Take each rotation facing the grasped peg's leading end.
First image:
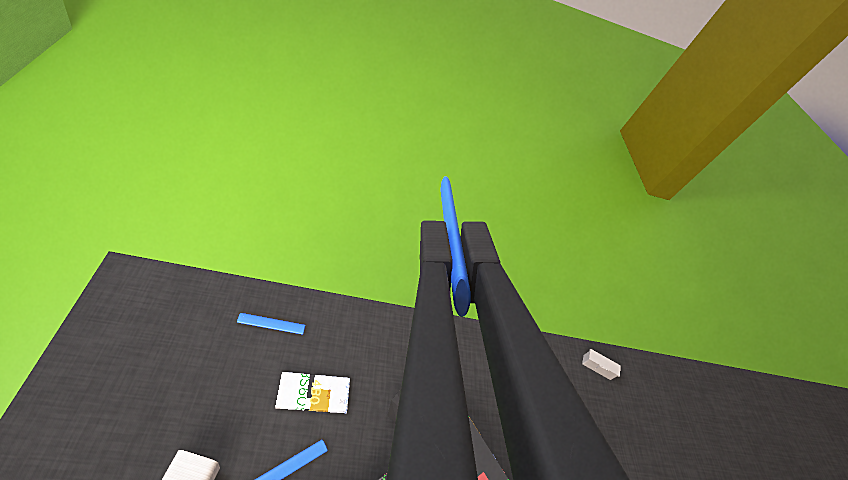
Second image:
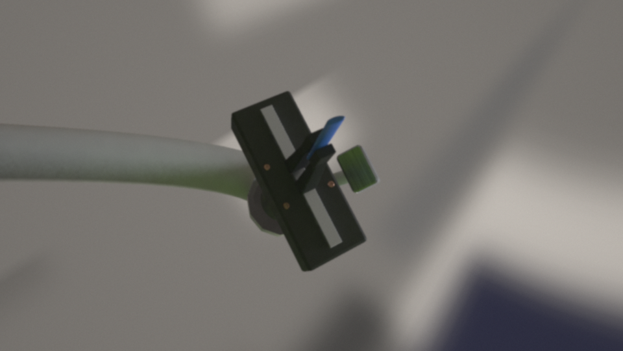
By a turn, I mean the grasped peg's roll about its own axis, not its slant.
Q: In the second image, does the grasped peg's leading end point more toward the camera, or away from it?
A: Toward
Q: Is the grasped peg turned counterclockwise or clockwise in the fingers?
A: Clockwise
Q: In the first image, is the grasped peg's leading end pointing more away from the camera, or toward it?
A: Away
